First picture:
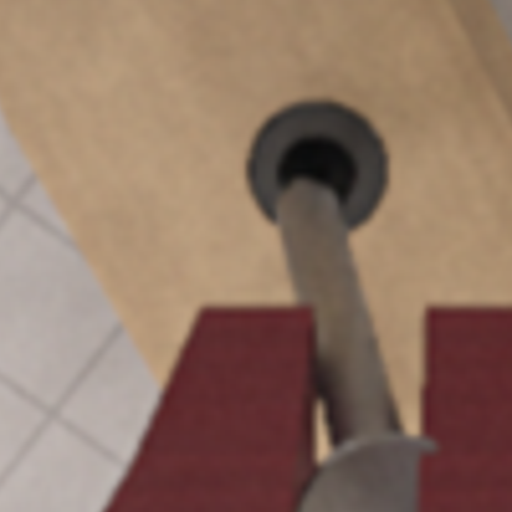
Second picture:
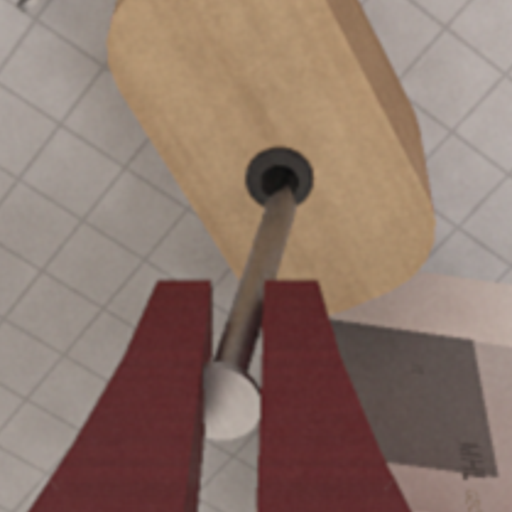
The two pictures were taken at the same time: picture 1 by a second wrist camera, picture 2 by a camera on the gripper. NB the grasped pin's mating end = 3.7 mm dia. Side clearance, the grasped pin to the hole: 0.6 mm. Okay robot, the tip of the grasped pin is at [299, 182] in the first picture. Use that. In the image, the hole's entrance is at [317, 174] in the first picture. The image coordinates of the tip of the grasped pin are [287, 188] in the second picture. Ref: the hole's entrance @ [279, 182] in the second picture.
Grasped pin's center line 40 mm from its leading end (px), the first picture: [369, 448]
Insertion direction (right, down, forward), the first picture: [0.00, -0.34, 0.94]
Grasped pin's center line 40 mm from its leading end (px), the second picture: [233, 357]
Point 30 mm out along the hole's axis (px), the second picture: [278, 317]
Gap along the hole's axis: 1.7 mm
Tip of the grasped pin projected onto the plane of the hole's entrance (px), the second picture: [287, 181]
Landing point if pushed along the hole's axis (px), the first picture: [300, 175]
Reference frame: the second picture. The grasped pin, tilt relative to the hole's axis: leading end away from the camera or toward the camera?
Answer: Away
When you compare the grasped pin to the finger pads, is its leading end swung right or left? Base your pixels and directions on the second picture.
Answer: Right
